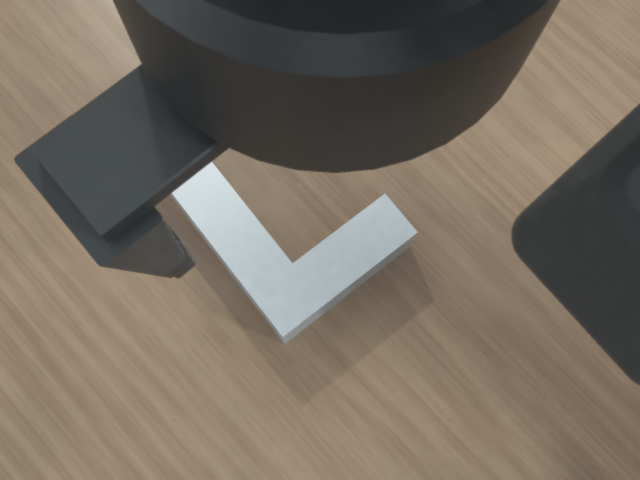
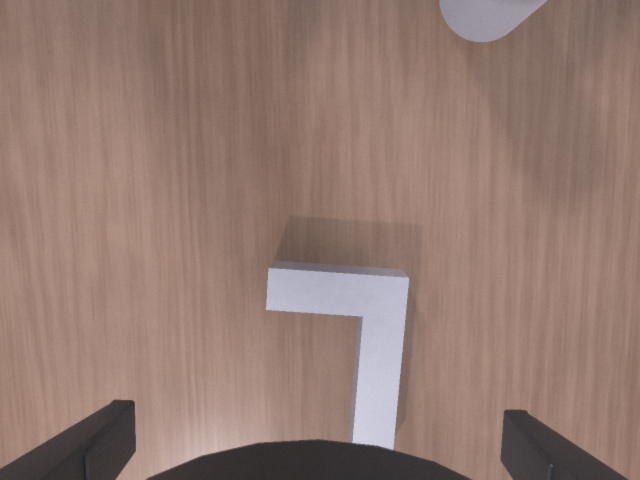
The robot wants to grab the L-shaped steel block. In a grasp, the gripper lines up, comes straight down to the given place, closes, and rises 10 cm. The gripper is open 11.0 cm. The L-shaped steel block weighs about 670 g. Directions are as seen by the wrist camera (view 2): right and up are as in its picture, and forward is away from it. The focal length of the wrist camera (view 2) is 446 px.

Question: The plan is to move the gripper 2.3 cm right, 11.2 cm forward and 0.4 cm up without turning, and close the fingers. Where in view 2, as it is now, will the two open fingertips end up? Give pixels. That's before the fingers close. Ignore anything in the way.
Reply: (260, 334) and (460, 339)

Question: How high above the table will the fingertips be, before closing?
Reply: 1.0 cm

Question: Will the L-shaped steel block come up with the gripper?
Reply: Yes.
